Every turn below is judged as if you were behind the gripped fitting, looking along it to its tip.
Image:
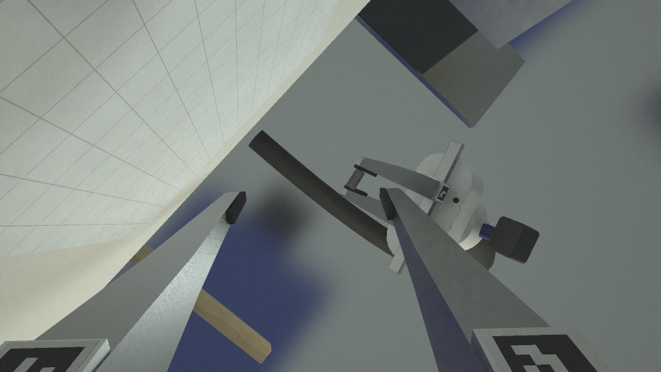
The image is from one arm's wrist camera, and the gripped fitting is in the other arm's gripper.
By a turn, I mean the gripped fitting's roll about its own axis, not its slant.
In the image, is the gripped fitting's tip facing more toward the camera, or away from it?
Toward
